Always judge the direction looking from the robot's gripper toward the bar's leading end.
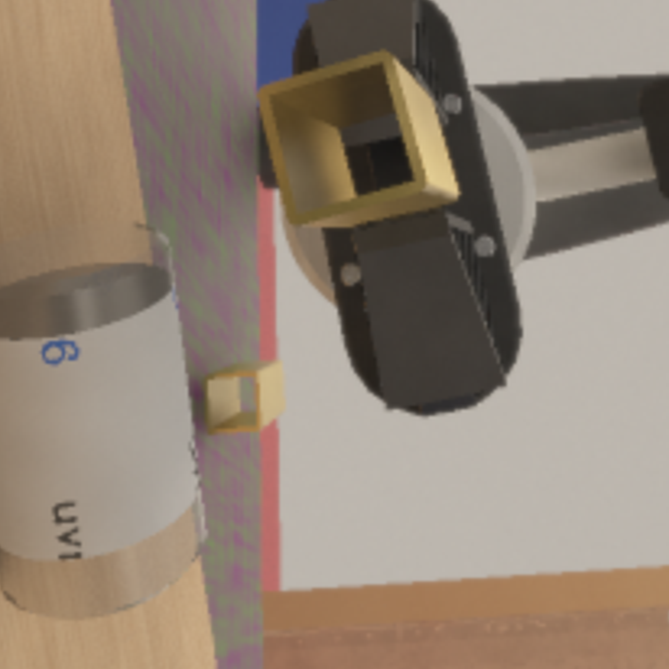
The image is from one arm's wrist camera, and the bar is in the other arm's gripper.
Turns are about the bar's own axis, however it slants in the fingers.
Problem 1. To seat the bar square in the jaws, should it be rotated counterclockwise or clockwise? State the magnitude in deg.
Counterclockwise, 3.3 deg
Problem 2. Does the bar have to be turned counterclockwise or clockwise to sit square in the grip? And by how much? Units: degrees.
Counterclockwise, 3.3 deg
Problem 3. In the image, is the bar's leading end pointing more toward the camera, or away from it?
Toward
